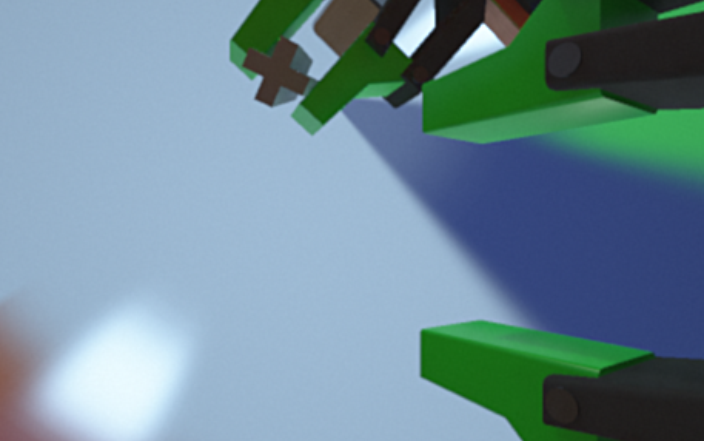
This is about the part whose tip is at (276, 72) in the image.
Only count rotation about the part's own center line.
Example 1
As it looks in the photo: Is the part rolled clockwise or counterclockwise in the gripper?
counterclockwise
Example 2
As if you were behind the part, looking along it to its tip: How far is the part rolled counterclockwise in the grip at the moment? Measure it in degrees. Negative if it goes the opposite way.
-16.7
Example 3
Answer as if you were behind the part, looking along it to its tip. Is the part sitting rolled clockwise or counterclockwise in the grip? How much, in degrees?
16.7° clockwise
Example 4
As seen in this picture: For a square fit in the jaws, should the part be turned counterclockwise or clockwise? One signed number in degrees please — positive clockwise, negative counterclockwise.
16.7
